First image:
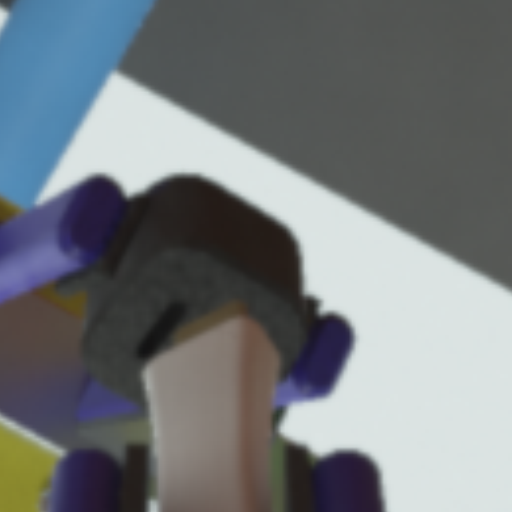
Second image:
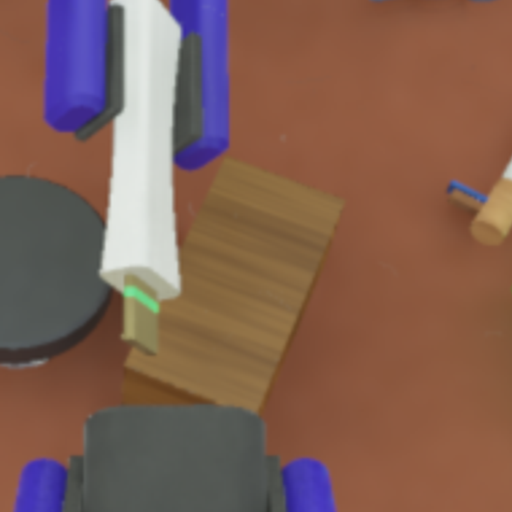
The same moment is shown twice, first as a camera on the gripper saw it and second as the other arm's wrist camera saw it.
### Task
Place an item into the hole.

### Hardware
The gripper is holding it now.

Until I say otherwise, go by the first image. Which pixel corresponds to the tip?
[210, 320]
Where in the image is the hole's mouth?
[161, 330]
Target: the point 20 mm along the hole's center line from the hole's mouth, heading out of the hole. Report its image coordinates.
[155, 439]
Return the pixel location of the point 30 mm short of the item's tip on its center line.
[214, 506]
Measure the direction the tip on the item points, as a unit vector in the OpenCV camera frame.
[0.02, -0.46, 0.89]
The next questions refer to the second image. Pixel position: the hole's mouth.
[143, 426]
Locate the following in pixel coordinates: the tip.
[140, 347]
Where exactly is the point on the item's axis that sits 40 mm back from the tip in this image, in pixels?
[144, 71]
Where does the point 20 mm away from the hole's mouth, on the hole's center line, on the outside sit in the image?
[144, 265]
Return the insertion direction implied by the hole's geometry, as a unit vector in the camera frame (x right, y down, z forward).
[0.00, 0.95, -0.31]
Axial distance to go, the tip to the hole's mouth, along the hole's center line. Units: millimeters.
12.9 mm
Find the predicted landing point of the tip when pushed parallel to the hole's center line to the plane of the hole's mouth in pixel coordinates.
[139, 447]
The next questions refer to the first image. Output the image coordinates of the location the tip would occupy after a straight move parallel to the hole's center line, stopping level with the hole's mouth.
[210, 256]
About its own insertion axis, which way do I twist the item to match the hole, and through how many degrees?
Counterclockwise, through 25 degrees.
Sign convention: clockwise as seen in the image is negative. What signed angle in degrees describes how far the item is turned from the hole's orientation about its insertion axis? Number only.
-25
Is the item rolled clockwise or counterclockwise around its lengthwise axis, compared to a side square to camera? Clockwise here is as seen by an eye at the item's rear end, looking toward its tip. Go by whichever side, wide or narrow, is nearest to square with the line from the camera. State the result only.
counterclockwise
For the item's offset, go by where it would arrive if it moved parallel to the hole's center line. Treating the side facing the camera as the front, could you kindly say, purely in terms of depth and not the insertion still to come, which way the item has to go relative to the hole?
Toward the back
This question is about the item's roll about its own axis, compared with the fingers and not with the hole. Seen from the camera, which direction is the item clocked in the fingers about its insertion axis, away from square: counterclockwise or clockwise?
counterclockwise
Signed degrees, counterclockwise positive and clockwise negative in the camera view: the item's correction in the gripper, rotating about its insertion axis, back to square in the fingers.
-30°
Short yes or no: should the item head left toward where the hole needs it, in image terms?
Yes
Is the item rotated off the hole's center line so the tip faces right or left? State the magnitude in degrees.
left, 1°
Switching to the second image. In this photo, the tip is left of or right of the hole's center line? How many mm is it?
left, 0.4 mm
